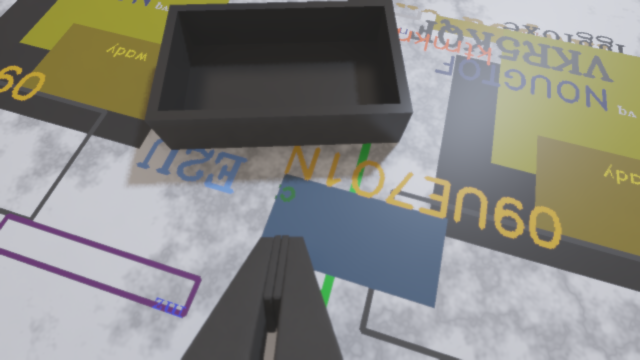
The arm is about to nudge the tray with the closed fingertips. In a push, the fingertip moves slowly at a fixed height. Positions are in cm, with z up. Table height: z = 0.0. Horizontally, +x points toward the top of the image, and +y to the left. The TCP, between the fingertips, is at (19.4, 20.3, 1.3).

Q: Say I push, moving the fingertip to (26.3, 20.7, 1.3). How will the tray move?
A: It slides along with almost no turn.

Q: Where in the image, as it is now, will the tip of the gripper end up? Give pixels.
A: (283, 81)

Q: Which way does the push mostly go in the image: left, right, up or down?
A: up

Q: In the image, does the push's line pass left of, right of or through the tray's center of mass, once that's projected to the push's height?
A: Through it
